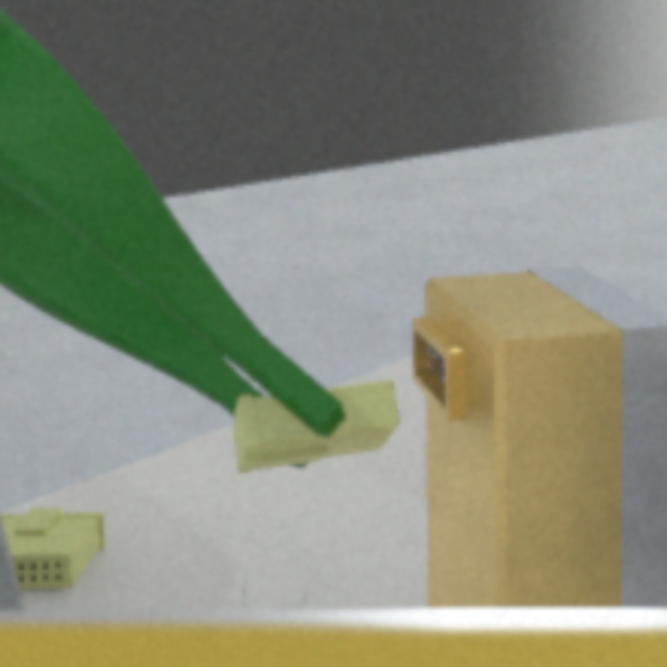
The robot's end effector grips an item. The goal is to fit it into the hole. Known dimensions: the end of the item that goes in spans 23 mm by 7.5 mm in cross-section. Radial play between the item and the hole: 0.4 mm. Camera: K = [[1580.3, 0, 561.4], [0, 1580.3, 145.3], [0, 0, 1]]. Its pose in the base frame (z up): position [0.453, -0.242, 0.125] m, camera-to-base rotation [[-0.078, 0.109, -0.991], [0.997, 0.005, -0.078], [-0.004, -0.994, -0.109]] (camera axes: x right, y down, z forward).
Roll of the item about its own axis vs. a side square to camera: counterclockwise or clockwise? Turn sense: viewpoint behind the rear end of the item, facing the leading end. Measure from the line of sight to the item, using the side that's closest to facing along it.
counterclockwise

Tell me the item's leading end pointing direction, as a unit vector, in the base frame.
[-0.36, 0.93, 0.06]

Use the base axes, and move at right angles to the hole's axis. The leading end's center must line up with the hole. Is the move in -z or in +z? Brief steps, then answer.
Move down in the image ≈ -7.4 mm, along [0.24, 0.10, -0.96]
Move away from the camera ≈ -0.1 mm, along [-0.89, -0.36, -0.26]
z: -7.4 × -0.96 + -0.1 × -0.26 = 7.1 mm
Answer: +z

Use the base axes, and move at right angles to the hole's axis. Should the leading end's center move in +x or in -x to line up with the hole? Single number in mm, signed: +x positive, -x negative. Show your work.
Move down in the image ≈ -7.4 mm, along [0.24, 0.10, -0.96]
Move away from the camera ≈ -0.1 mm, along [-0.89, -0.36, -0.26]
x: -7.4 × 0.24 + -0.1 × -0.89 = -1.7 mm
Answer: -1.7

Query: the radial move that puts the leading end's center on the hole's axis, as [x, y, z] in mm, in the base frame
[-1.7, -0.7, 7.1]

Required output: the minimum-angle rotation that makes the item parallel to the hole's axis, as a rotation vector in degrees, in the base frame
[-3, -1, 1]

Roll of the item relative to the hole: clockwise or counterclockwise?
counterclockwise

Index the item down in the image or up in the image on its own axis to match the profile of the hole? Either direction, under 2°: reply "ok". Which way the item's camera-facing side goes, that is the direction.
down

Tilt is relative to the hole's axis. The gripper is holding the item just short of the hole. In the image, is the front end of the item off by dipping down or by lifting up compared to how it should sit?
up

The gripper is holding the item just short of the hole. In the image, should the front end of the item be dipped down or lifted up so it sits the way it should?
down
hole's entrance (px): (429, 367)
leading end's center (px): (387, 415)
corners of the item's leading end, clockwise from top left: (393, 378), (400, 424), (381, 450), (375, 407)
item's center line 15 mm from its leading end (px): (296, 428)
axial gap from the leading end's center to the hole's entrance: 7.6 mm
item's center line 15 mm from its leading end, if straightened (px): (296, 423)
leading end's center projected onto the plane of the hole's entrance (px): (432, 411)
